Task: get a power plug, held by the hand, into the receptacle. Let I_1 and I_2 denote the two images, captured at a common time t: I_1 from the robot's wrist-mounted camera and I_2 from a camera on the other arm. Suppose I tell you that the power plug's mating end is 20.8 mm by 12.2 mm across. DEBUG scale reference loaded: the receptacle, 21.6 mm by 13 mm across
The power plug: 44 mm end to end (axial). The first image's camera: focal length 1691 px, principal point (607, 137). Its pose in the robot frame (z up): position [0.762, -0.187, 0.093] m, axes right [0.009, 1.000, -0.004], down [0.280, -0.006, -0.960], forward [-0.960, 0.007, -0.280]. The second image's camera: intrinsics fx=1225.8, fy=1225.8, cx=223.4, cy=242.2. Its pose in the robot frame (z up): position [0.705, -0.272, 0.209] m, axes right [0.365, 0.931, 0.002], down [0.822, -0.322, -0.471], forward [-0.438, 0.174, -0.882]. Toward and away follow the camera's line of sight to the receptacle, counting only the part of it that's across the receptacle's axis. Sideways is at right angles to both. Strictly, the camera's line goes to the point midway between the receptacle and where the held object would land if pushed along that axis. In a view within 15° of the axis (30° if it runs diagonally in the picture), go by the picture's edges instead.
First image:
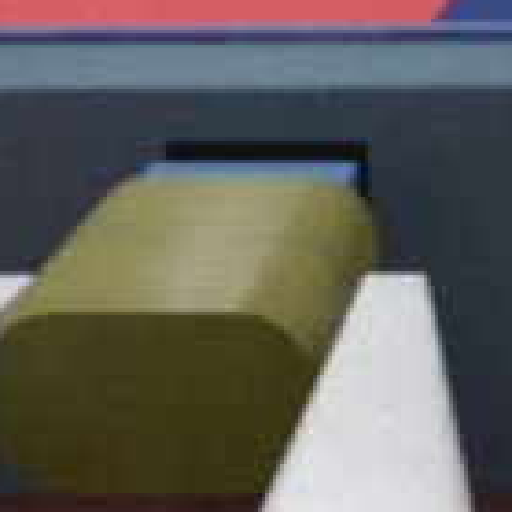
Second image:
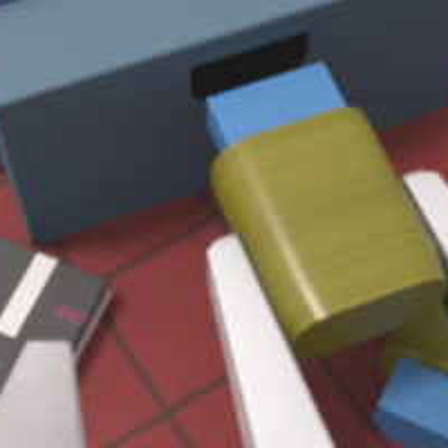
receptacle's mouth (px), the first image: (269, 199)
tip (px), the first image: (258, 219)
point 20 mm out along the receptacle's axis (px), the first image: (231, 266)
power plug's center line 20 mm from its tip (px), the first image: (216, 291)
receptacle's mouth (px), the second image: (249, 71)
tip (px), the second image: (263, 100)
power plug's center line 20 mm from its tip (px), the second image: (309, 194)
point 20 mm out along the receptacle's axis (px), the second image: (294, 163)
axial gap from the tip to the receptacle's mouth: 6.3 mm
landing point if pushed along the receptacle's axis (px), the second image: (249, 71)
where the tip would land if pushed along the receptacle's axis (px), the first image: (269, 199)

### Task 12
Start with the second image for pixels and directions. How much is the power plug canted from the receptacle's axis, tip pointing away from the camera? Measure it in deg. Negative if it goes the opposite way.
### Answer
0.0
